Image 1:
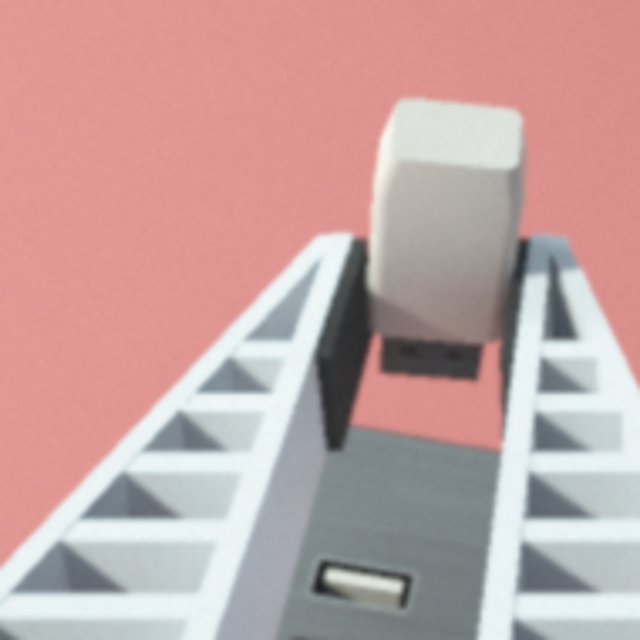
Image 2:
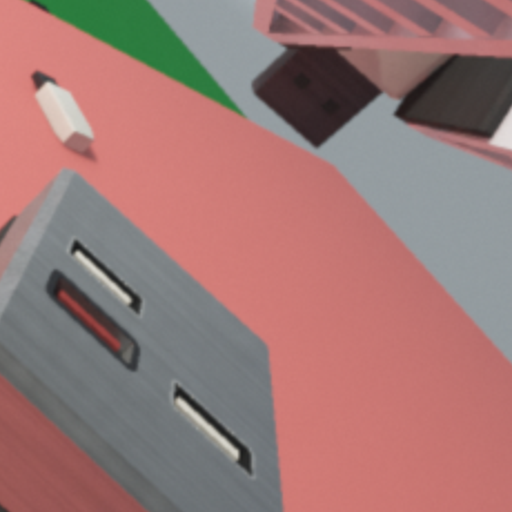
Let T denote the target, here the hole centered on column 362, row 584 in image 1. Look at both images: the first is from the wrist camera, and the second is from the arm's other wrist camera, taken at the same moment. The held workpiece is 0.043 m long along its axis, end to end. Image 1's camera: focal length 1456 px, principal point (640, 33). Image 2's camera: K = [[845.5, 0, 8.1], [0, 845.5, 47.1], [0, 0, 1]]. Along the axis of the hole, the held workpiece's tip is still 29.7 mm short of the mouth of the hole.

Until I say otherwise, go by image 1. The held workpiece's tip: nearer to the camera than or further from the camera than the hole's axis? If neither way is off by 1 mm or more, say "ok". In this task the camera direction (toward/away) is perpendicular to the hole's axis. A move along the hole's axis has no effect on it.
further

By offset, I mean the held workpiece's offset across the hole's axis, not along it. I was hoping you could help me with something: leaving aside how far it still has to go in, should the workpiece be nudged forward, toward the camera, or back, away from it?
forward

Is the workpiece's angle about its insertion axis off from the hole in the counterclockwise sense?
Yes.

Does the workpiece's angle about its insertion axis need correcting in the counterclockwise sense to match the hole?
No.

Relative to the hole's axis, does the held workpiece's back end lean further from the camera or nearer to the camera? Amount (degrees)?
nearer, 3.2 deg

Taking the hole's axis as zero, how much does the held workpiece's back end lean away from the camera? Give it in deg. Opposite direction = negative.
-3.2

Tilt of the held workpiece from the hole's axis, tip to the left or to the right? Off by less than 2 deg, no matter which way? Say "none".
none
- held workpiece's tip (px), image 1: (430, 362)
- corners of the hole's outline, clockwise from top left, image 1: (319, 558), (414, 574), (406, 611), (309, 594)
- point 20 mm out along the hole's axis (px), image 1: (365, 502)
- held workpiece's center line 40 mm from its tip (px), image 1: (454, 151)
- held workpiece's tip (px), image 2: (282, 115)
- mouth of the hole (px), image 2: (106, 276)
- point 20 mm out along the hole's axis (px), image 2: (210, 175)
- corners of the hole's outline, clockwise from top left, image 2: (74, 237), (142, 299), (139, 317), (68, 252)
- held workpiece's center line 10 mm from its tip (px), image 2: (338, 66)
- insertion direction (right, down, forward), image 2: [-0.62, 0.72, 0.30]
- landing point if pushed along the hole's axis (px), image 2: (139, 253)
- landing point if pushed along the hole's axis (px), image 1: (419, 491)
